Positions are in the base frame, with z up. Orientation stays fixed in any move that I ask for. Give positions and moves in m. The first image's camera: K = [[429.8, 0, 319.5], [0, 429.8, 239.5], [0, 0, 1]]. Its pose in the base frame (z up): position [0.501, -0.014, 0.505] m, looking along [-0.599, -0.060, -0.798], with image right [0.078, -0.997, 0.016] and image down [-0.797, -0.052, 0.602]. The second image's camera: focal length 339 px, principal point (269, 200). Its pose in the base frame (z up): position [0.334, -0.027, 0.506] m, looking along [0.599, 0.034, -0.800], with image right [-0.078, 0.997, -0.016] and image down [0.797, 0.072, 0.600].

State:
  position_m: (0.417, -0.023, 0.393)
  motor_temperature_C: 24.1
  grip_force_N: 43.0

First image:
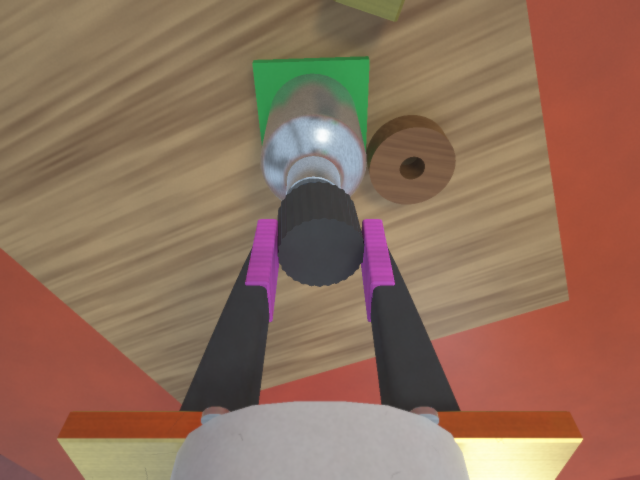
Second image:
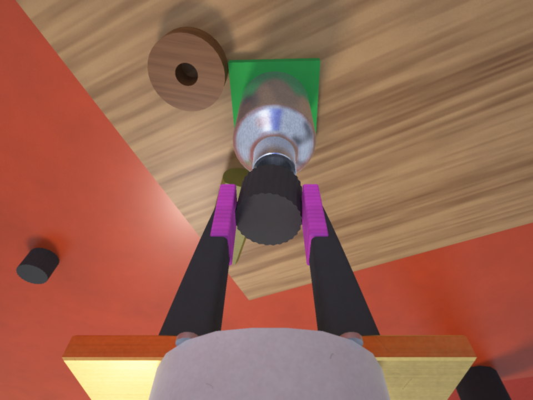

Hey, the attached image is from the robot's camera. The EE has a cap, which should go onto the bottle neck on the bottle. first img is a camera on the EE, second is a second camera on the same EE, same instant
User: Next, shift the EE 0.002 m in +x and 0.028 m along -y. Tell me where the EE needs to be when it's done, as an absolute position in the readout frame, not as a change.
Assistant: (0.419, -0.051, 0.393)
